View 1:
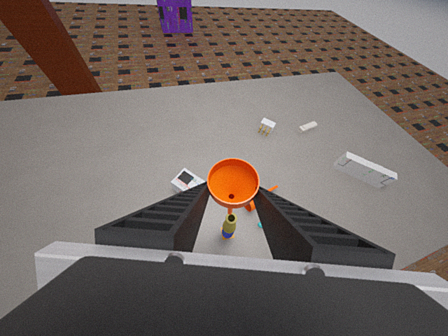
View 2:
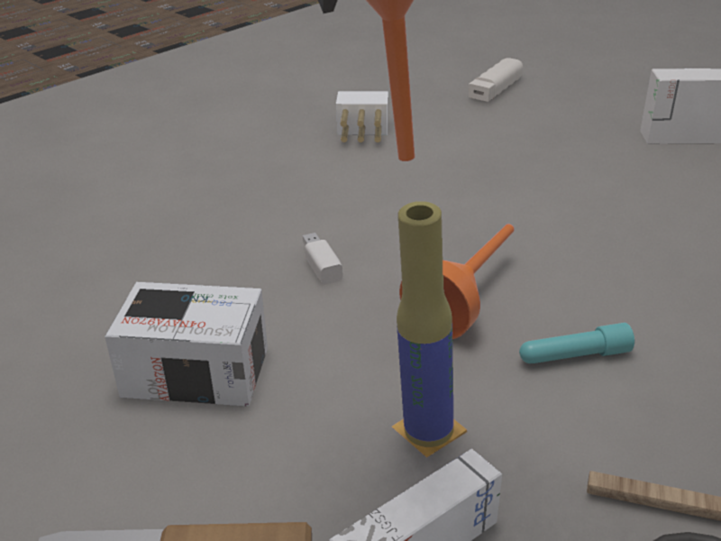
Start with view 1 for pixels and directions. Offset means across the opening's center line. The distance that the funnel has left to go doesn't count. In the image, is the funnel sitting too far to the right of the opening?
No
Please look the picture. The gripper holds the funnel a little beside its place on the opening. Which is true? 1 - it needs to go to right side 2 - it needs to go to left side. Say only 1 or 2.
1
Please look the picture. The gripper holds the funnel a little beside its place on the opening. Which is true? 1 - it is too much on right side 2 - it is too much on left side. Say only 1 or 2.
2
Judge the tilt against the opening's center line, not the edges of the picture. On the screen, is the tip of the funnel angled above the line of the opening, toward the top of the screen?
No
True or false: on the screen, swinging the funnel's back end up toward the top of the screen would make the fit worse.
True
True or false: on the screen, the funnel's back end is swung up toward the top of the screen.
True
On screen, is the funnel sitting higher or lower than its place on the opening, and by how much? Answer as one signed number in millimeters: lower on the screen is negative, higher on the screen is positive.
+1 mm
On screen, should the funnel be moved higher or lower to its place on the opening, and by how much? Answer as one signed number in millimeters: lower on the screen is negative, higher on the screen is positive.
-1 mm
